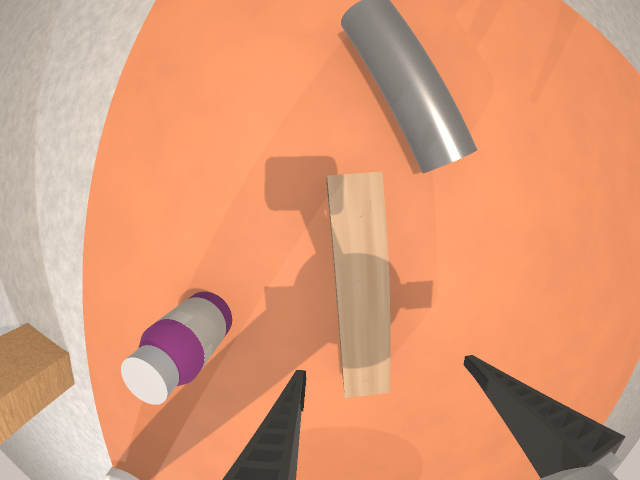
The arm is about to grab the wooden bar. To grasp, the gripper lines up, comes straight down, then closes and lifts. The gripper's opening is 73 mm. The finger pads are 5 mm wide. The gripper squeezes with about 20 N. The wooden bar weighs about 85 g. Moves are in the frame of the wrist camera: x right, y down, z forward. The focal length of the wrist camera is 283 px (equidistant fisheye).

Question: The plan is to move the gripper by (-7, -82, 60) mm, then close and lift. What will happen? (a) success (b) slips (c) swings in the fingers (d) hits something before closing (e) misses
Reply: a

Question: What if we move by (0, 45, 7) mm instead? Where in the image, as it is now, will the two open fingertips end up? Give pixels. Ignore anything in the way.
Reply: (309, 440) and (445, 427)

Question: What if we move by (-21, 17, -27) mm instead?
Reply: (249, 439) and (439, 429)
